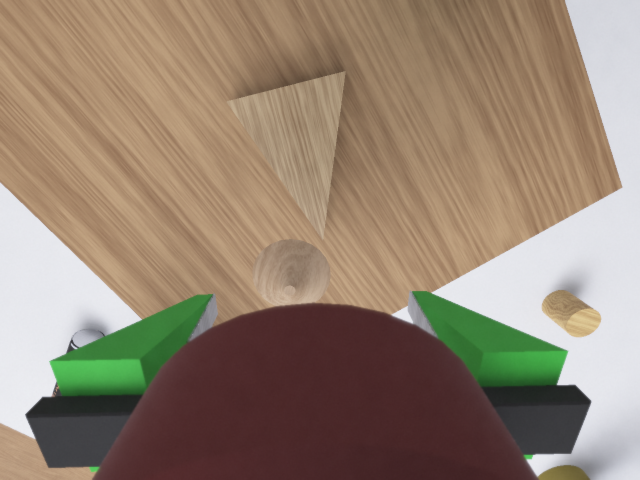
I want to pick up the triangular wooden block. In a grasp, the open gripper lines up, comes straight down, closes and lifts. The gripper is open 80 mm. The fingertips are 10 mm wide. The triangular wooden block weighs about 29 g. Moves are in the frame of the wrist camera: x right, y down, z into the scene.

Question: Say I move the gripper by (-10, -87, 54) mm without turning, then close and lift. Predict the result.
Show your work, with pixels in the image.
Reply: Open fingertips: (229, 136) and (365, 136)
Their height above the table: 9 mm
Way in: clear.
The fingers overlap it by 7 mm from their tips.
Width at the pads: 52 mm
Once gripped, the pads press on it about 20° from head-on.
Weight: about 29 g
Center of mass: (299, 142), 5 mm horizontally from the middle of where it's gripped
The pads can hold that.
Answer: It's held firmly, and lifts cleanly.

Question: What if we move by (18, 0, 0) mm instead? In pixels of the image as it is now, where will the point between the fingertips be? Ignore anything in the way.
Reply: (355, 302)

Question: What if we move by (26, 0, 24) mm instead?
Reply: (366, 292)
